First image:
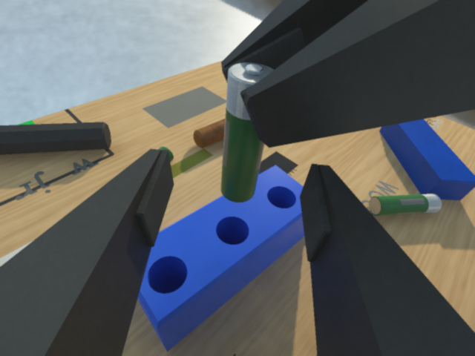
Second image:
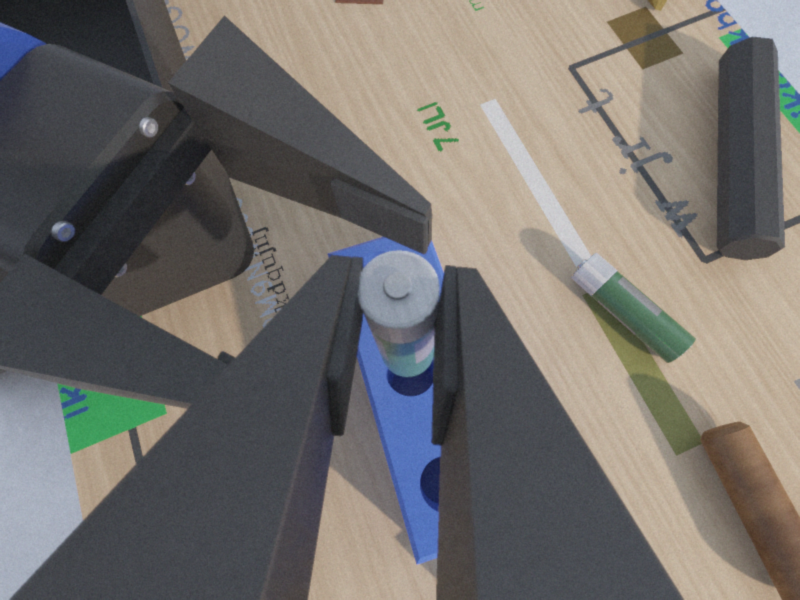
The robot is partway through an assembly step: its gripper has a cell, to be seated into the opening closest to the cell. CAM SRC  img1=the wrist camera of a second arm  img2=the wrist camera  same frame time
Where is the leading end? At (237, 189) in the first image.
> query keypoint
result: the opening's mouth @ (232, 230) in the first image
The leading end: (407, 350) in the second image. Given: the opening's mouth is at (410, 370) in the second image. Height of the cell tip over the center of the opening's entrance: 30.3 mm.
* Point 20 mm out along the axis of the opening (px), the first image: (236, 205)
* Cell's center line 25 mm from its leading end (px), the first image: (244, 142)
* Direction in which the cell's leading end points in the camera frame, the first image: [-0.09, 0.70, 0.71]
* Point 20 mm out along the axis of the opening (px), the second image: (408, 358)
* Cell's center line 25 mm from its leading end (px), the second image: (403, 326)
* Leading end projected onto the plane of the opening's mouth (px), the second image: (410, 370)
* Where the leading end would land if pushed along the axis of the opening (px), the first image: (232, 230)
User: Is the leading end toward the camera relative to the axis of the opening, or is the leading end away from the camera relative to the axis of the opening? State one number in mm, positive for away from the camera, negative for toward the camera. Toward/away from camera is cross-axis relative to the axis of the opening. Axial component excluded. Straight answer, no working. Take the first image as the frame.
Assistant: -0.1
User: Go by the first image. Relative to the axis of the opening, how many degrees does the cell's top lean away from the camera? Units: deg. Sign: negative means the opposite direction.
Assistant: 0
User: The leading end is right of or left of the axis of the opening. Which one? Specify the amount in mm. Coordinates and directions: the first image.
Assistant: Left, 0.2 mm
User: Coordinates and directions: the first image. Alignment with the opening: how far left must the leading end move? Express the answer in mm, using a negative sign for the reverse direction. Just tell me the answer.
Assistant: -0.2
